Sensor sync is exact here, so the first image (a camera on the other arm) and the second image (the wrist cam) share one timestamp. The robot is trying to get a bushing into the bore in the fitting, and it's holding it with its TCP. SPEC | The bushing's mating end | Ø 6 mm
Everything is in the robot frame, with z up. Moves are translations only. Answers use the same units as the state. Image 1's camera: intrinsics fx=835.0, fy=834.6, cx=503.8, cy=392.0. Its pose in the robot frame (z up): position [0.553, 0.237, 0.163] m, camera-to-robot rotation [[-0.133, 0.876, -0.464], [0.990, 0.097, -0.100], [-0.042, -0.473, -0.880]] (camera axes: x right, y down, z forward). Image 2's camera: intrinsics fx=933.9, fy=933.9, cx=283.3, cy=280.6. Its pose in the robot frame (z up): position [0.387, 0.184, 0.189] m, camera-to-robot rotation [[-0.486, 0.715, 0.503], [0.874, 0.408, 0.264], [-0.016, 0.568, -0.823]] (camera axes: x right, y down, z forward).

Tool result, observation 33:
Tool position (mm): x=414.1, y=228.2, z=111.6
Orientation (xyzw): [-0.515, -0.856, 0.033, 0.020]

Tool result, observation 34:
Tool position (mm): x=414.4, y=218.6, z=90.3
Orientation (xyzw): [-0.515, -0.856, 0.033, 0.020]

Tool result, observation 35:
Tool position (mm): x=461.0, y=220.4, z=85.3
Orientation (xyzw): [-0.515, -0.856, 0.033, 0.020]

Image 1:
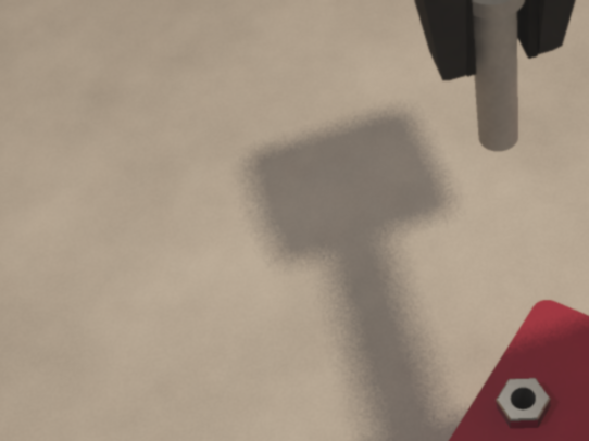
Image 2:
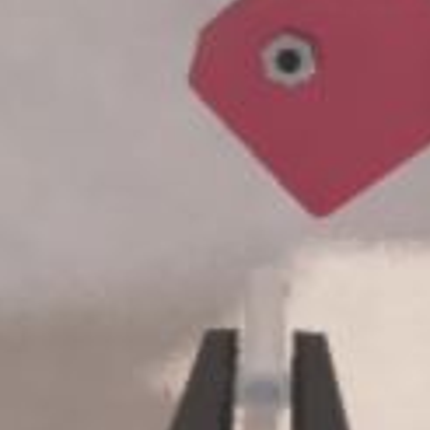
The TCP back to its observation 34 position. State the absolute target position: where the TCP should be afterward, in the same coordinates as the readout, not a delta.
x=414.4, y=218.6, z=90.3
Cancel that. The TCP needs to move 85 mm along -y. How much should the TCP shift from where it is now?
x=0.0, y=-85.0, z=0.0
